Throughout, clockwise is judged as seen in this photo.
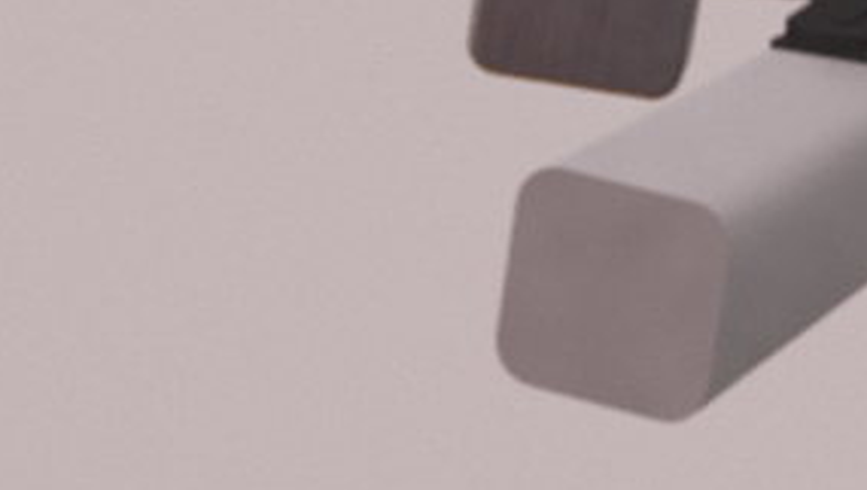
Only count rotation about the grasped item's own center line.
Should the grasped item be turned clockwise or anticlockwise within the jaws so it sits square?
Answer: anticlockwise
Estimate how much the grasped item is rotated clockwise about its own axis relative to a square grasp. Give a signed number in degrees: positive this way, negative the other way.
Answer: 4
